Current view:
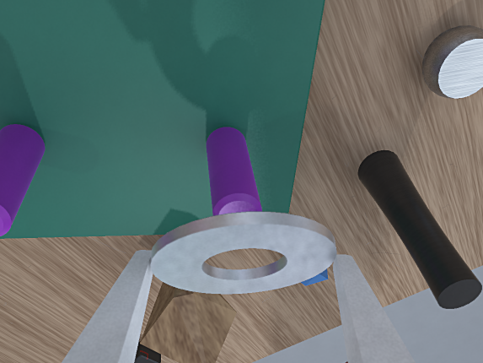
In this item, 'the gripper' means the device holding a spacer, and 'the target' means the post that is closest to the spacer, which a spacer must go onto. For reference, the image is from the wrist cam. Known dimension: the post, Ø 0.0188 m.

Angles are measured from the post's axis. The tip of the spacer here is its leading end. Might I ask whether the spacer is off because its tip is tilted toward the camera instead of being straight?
Yes
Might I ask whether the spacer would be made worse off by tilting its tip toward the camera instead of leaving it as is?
Yes
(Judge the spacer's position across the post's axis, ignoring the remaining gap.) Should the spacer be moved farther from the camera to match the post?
No
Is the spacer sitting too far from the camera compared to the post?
Yes
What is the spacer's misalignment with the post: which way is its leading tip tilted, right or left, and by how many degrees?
Right, 4.5 degrees
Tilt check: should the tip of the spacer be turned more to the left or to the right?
left
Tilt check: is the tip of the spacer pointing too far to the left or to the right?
right
